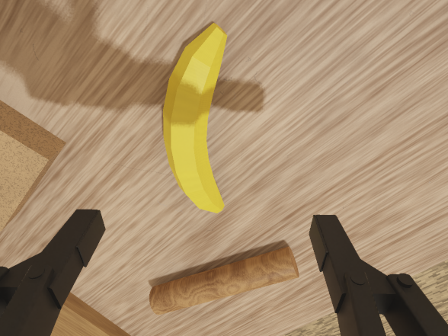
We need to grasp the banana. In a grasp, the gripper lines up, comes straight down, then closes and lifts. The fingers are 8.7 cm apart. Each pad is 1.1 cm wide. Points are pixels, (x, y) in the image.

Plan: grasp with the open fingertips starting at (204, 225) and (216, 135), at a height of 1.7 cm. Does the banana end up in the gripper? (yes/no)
no
